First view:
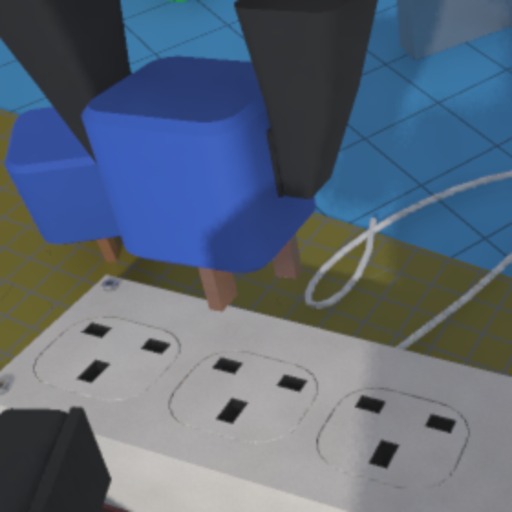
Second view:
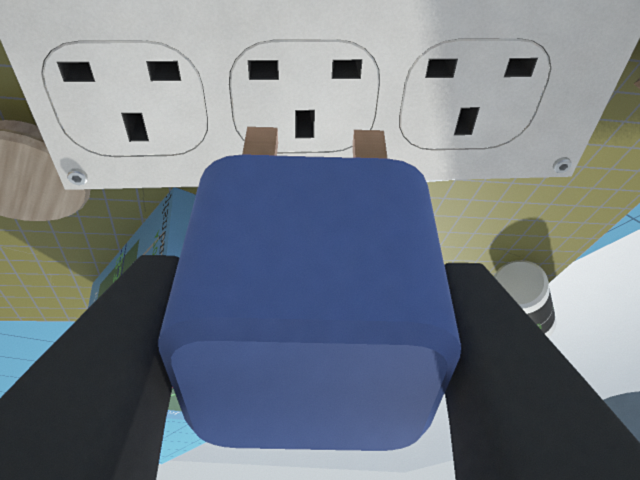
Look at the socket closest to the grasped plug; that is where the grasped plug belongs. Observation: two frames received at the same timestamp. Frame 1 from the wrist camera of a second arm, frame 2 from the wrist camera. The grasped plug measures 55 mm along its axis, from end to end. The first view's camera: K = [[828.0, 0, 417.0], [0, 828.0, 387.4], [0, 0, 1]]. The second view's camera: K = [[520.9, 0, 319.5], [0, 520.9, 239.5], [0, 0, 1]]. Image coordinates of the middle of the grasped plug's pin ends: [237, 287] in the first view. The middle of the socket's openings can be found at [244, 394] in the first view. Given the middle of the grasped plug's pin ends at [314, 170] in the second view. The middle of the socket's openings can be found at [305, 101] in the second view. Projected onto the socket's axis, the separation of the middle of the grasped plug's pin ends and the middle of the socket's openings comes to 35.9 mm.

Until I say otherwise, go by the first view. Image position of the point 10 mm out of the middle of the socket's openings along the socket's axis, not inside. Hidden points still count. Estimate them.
[240, 369]
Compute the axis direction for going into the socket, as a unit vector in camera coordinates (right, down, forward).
[-0.02, 0.73, 0.68]
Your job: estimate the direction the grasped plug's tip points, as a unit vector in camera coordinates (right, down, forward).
[0.05, 0.75, 0.66]
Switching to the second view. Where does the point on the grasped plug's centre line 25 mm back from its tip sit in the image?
[312, 253]
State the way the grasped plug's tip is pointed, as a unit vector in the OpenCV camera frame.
[0.01, -0.73, 0.69]
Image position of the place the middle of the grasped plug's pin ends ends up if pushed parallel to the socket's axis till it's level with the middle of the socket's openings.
[305, 86]
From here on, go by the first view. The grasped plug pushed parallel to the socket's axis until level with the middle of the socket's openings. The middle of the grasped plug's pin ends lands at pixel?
[252, 384]
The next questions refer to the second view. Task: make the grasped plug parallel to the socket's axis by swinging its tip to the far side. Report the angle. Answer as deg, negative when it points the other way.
-1
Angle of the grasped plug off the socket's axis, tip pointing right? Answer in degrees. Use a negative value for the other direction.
5
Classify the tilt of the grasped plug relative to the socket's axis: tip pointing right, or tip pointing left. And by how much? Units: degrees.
5° right
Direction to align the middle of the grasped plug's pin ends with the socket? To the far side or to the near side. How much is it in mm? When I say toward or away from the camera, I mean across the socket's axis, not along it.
4.6 mm to the far side
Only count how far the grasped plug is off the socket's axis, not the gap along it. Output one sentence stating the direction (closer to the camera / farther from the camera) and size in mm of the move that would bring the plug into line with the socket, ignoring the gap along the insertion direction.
Move it 4.6 mm farther from the camera.
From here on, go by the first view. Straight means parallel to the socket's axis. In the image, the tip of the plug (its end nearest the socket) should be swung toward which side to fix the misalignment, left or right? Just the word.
left
